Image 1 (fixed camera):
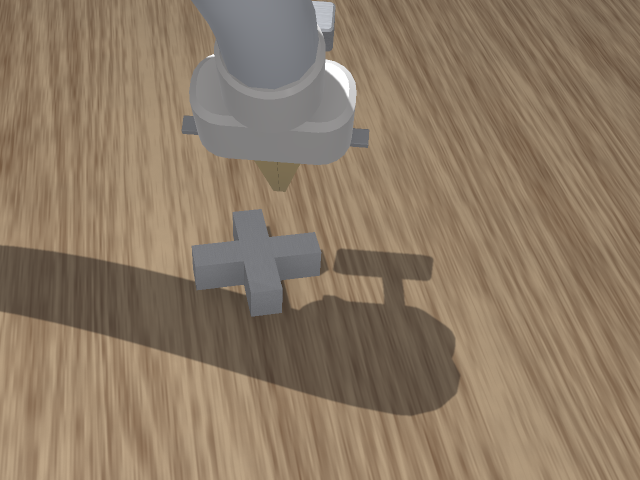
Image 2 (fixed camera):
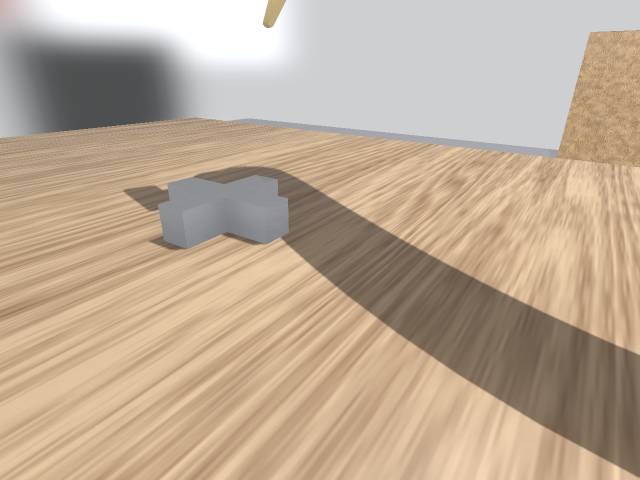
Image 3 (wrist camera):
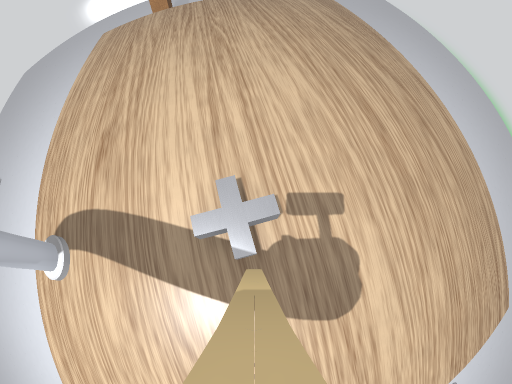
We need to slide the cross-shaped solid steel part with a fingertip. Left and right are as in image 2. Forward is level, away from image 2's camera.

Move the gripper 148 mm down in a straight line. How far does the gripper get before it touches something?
All the way
